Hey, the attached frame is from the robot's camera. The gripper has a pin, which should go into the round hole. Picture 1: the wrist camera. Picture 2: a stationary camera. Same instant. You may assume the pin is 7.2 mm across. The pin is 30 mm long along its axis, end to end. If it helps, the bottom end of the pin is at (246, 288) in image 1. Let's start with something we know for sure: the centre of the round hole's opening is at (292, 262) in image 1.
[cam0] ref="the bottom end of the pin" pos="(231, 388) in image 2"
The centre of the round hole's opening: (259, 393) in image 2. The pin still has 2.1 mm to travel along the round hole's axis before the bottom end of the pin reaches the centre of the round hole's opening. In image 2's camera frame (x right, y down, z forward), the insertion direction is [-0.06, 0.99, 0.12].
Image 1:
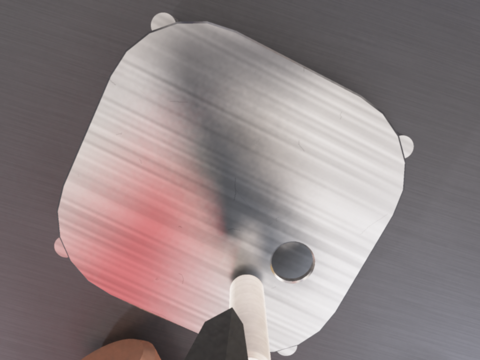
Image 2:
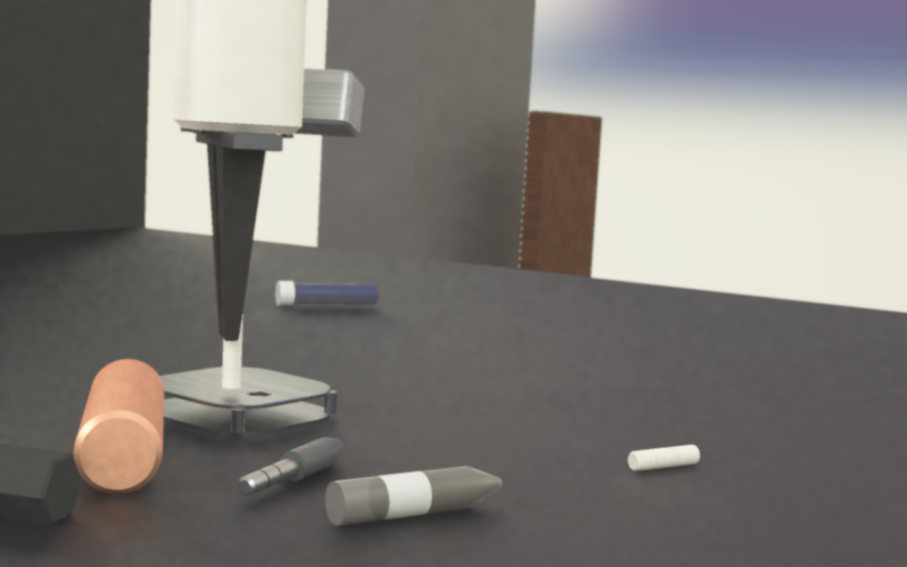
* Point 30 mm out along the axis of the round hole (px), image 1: (311, 336)
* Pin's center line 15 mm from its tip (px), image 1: (247, 324)
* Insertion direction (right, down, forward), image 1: [0.00, -0.24, 0.97]
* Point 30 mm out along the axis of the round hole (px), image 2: (262, 319)
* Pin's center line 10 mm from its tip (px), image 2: (232, 364)
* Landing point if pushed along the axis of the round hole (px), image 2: (230, 394)
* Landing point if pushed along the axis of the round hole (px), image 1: (246, 284)
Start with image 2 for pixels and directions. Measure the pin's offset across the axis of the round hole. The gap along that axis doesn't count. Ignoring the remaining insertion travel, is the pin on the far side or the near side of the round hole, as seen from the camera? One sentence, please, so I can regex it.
It is on the near side.
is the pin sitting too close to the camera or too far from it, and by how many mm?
too close to the camera, 1.5 mm
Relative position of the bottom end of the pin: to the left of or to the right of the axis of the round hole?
Left
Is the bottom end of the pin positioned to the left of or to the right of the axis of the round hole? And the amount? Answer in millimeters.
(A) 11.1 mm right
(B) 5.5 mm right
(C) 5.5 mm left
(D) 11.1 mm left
D
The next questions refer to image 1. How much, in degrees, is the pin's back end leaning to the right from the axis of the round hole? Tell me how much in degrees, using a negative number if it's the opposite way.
0
